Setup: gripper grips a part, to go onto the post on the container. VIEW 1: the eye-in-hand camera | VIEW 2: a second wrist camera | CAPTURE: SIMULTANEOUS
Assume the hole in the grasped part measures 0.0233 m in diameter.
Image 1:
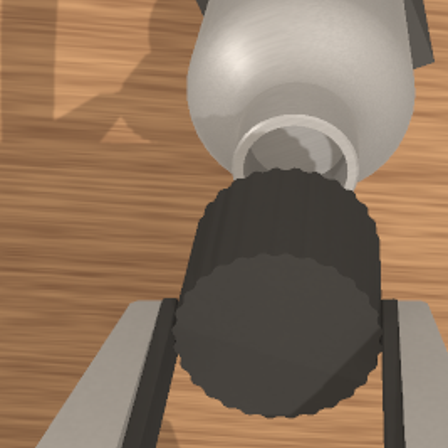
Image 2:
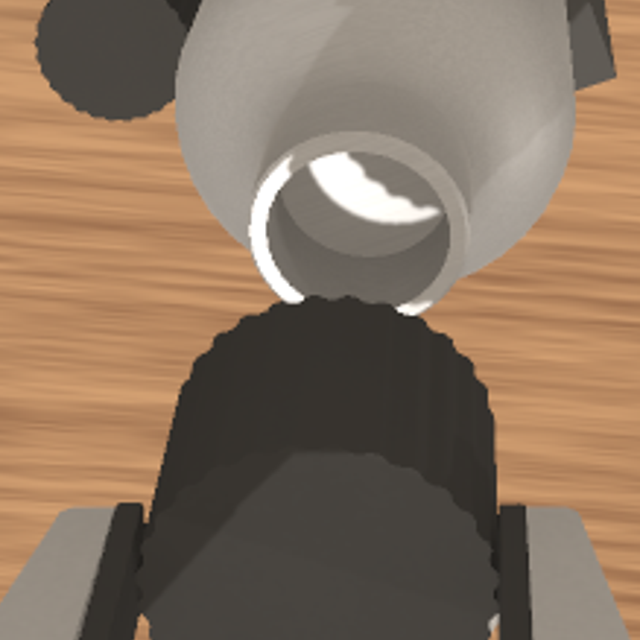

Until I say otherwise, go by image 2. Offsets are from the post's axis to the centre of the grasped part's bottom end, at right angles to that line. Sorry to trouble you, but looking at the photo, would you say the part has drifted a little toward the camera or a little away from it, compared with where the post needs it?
away
